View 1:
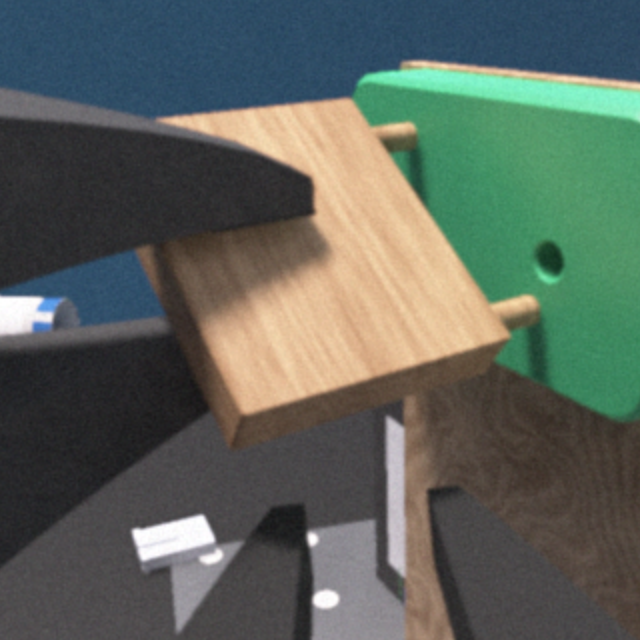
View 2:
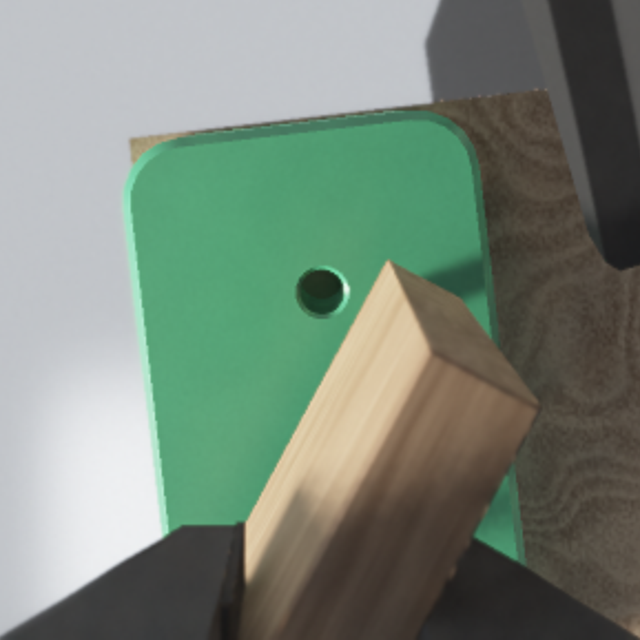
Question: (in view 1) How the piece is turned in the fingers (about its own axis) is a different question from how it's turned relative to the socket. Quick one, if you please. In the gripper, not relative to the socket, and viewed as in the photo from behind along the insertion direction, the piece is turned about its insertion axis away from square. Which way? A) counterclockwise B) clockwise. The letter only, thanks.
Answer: B
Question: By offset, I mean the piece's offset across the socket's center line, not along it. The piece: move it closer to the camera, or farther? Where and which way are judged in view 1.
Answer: Farther
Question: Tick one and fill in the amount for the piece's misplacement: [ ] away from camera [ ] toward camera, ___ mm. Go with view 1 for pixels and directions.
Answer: Toward camera, 2 mm
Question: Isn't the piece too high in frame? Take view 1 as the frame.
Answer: Yes
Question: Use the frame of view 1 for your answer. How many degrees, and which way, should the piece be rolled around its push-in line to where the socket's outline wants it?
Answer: 35° counterclockwise.
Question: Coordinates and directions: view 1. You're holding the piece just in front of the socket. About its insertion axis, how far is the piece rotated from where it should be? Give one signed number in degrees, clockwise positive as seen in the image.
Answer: +35°
